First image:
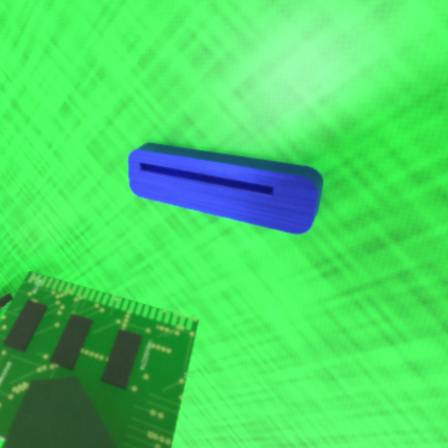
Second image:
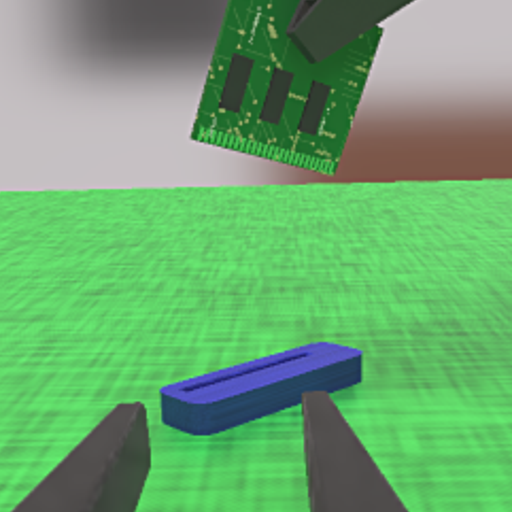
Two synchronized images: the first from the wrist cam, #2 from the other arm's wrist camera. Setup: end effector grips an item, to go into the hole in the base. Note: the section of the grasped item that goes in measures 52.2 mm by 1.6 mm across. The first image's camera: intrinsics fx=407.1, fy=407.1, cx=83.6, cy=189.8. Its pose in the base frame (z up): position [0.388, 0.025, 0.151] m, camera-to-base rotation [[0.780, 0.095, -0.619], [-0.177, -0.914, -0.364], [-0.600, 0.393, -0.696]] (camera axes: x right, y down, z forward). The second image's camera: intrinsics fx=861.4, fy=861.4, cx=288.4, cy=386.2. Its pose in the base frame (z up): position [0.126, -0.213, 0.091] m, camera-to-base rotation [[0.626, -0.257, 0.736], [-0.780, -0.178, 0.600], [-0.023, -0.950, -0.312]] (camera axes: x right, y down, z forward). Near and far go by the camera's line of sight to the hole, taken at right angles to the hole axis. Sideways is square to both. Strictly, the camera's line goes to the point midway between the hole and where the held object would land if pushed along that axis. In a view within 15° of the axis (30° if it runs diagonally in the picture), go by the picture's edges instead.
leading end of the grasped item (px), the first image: (108, 294)
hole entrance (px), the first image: (199, 178)
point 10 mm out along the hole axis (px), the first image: (188, 188)
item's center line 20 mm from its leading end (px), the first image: (82, 357)
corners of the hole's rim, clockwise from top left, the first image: (140, 163), (272, 187), (271, 196), (140, 170)
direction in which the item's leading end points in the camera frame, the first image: [0.37, -0.65, 0.67]
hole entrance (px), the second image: (250, 370)
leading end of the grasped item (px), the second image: (266, 158)
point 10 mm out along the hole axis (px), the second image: (249, 340)
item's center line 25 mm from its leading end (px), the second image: (293, 70)
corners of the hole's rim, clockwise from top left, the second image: (180, 389), (305, 351), (312, 353), (187, 391)
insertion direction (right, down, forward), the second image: [0.02, 0.95, 0.31]
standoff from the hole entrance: 66 mm
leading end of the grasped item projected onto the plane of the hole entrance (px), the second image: (273, 376)
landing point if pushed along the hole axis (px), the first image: (199, 201)
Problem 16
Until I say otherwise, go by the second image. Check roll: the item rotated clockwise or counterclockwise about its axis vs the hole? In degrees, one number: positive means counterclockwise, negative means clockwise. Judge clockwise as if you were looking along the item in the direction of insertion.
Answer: -8
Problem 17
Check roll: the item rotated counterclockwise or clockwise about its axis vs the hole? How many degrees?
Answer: clockwise, 8°
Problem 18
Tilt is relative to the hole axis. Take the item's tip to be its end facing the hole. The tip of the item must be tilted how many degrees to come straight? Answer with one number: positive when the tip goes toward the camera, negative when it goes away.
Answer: +3°
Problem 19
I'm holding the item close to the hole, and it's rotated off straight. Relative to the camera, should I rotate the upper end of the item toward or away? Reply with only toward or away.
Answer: away
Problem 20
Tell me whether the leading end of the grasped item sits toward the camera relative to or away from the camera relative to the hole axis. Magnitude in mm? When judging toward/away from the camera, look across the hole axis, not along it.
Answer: toward, 8 mm
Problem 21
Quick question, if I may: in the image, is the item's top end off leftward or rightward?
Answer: It is off 19° rightward.
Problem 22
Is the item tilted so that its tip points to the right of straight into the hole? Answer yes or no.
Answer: no
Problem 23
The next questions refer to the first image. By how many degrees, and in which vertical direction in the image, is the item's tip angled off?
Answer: 19° up
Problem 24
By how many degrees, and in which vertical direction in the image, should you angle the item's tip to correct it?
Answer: 19° down
